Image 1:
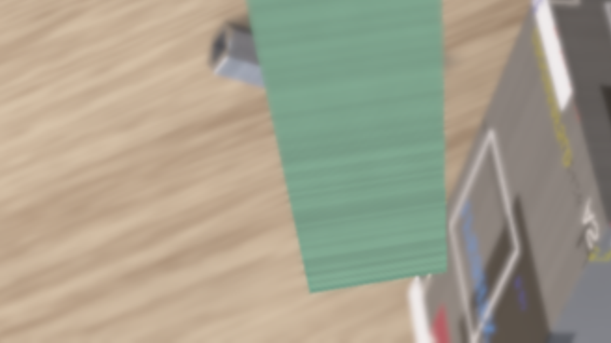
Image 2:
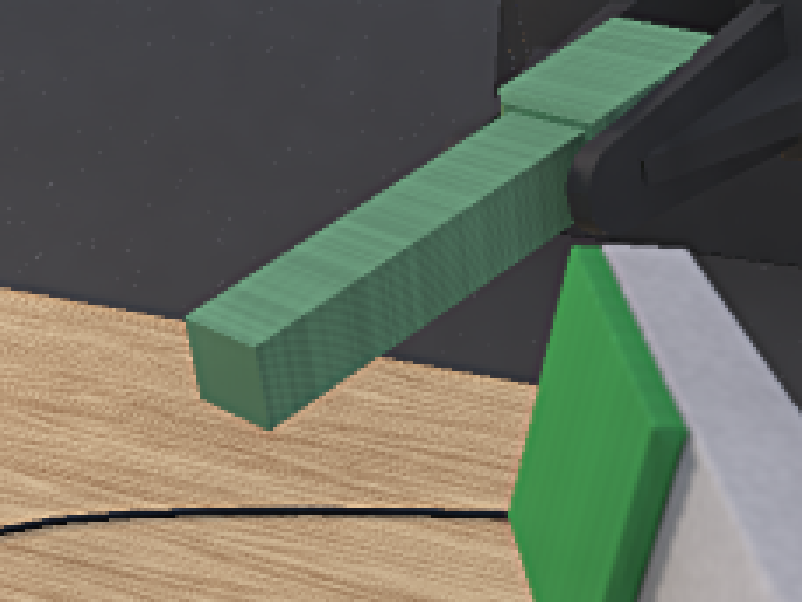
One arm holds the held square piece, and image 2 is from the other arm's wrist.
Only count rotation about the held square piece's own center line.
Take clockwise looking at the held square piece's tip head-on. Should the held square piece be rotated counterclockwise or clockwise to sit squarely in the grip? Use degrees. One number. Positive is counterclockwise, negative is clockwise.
9
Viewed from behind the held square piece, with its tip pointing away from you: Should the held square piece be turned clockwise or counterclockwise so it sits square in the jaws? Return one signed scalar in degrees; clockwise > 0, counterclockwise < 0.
9
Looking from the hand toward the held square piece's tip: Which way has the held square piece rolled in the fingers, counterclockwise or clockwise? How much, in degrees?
9° counterclockwise
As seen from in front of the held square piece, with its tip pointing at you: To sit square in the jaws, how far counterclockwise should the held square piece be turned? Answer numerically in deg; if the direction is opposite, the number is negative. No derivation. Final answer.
9
